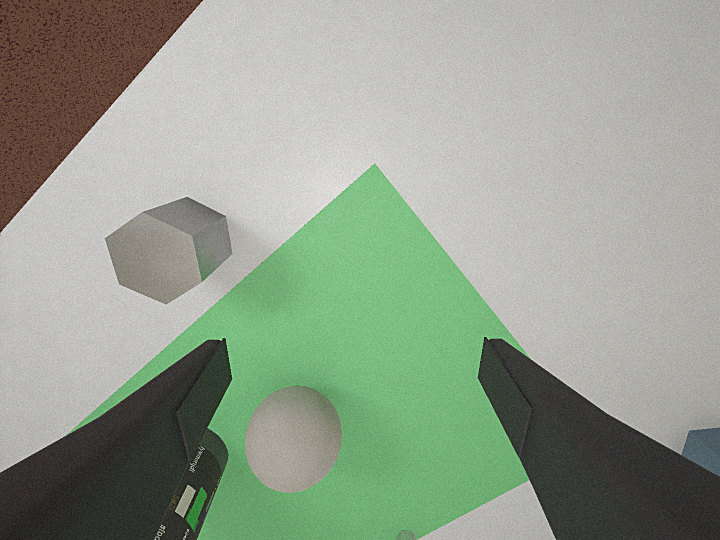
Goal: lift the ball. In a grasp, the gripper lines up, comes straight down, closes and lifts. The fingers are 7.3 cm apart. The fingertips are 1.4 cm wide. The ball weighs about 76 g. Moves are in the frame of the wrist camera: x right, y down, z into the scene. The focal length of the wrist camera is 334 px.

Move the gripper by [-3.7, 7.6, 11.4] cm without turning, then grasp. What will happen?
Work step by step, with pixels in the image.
Open fingertips: [241, 431] and [357, 431]
Their height above the table: 3.8 cm
Way in: clear.
The fingers overlap it by 2.4 cm from their tips.
Width at the pads: 5.9 cm
Once gripped, the pads press on it about 15° from head-on.
Weight: about 76 g
Center of mass: [294, 435], 1.1 cm horizontally from the middle of where it's gripped
The pads can hold that.
Answer: It's held firmly, and lifts cleanly.

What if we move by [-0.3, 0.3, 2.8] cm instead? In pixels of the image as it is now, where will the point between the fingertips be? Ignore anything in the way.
[348, 345]

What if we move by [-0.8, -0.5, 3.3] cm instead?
[335, 321]

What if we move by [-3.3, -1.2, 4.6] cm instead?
[279, 302]

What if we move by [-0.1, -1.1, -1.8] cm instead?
[348, 330]
